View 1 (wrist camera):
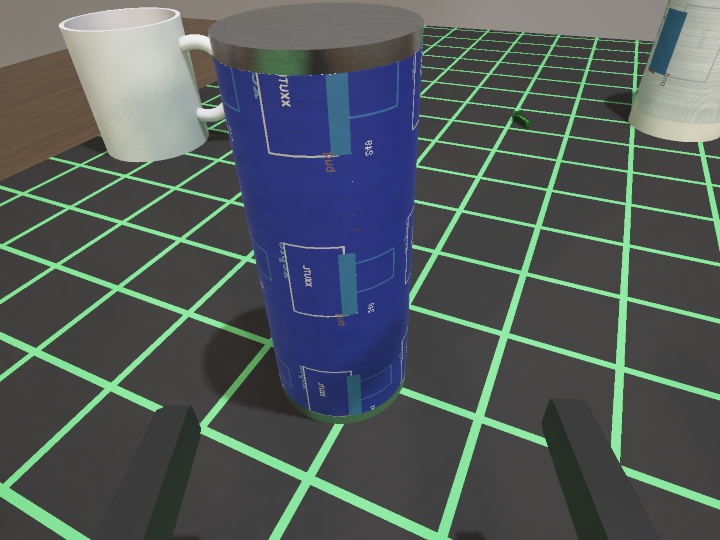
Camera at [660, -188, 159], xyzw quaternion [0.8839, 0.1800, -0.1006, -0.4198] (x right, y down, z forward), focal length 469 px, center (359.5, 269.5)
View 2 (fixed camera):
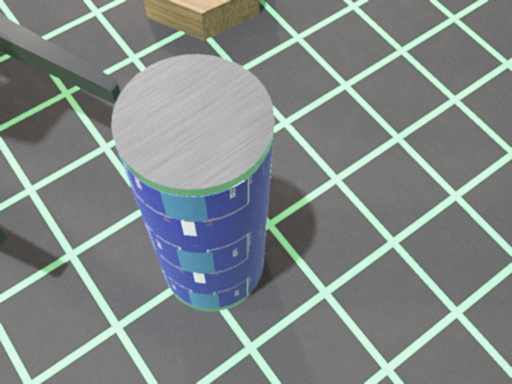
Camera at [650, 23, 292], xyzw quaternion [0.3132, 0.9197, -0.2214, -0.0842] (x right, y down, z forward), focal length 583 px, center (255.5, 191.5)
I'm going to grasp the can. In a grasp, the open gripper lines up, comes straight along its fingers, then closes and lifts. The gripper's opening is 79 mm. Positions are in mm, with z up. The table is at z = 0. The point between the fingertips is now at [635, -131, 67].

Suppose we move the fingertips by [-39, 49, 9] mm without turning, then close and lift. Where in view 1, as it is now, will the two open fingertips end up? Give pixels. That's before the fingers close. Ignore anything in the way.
[189, 234] and [440, 228]

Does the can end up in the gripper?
Yes
